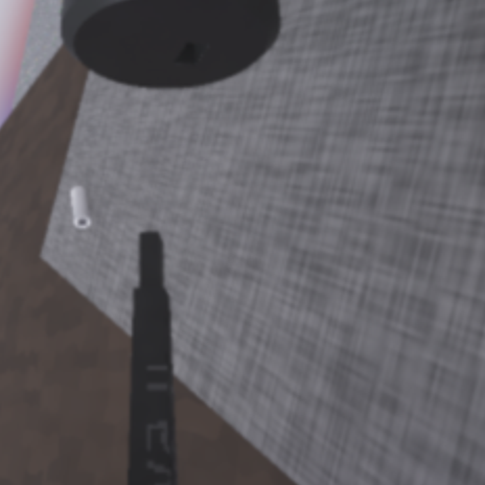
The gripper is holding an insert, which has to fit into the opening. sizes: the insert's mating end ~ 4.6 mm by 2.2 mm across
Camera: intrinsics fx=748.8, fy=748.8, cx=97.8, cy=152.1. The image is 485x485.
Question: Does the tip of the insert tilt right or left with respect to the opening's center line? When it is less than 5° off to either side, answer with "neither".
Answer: neither
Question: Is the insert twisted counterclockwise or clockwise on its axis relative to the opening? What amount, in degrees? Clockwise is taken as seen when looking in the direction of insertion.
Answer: counterclockwise, 23°
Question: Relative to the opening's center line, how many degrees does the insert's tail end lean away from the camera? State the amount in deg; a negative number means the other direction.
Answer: 0
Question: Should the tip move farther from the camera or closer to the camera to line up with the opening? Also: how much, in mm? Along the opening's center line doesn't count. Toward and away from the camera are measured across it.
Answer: farther, 1.8 mm
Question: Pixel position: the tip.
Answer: x=151, y=236
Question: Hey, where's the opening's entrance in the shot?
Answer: x=191, y=54
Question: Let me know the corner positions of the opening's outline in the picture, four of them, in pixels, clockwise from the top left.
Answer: x=187, y=43, x=208, y=45, x=194, y=65, x=174, y=62
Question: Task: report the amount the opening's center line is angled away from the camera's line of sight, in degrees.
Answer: 61°
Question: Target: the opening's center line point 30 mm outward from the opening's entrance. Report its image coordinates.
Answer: x=197, y=289
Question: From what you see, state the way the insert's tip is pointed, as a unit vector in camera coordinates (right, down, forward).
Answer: [0.02, -0.93, 0.36]
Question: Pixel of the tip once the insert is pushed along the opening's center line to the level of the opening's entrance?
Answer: x=150, y=48
